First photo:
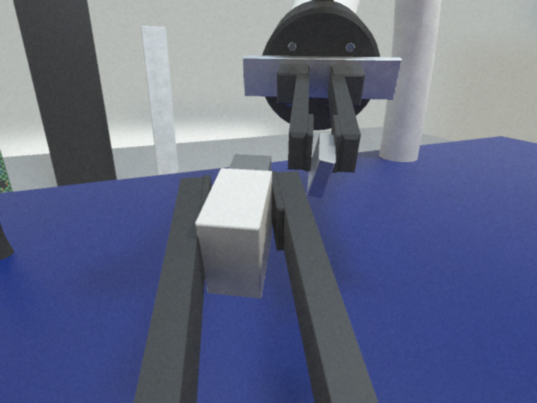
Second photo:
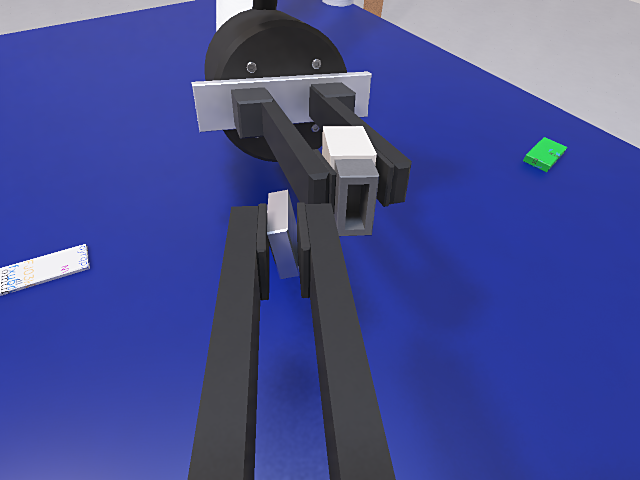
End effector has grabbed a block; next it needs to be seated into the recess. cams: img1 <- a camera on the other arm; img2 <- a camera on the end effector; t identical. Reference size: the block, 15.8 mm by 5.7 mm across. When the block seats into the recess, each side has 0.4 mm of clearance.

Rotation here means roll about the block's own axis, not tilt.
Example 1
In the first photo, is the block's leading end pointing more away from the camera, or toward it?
Toward
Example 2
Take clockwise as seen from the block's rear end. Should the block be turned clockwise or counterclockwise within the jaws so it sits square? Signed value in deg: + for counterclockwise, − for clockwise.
-11.3
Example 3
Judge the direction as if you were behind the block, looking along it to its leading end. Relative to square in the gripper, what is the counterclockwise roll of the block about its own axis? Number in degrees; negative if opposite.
+11.3
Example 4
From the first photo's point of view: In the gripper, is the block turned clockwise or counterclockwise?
Clockwise
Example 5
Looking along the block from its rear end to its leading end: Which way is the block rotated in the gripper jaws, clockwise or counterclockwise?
Counterclockwise
